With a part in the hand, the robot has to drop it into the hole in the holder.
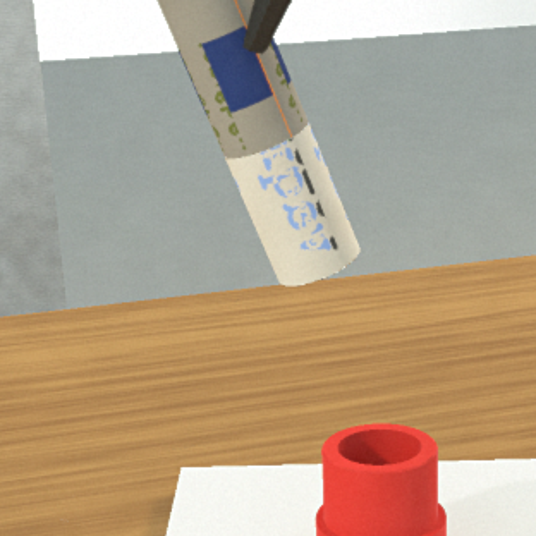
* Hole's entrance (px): (379, 446)
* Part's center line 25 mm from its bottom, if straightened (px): (316, 148)
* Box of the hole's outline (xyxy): [337, 429, 421, 465]

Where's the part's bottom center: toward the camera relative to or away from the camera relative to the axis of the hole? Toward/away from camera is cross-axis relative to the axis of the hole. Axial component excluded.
Toward

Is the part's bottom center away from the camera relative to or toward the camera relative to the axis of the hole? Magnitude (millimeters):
10 mm toward
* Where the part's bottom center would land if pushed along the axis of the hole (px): (326, 468)

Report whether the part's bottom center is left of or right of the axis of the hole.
Left

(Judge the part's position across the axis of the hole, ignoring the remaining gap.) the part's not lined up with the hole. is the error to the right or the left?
to the left
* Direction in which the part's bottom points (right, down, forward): [0.36, 0.84, 0.40]
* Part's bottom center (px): (320, 266)
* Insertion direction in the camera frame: [0.02, 0.91, 0.41]
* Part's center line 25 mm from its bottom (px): (274, 157)
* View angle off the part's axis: 72°

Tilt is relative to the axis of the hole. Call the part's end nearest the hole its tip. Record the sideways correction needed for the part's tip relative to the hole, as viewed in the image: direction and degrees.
Left, 20°

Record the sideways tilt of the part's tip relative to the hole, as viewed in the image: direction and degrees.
Right, 20°
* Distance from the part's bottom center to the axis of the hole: 16 mm
